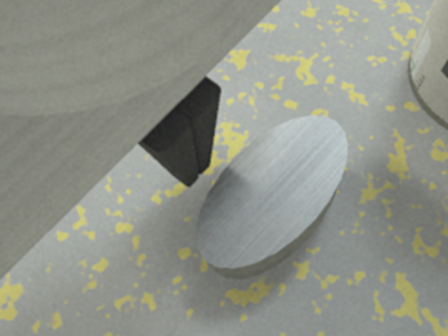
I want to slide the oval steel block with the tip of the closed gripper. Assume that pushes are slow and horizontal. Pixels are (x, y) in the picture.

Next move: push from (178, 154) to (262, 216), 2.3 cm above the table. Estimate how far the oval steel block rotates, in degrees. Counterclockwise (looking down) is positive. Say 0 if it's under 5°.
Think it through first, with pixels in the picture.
In the picture, it goes mostly right.
The center of mass is at (275, 198). Projected to the push's height, it's at (275, 191).
The push's line passes below the center of mass.
Pushing right, below the center of mass, turns it counterclockwise.
Answer: 25
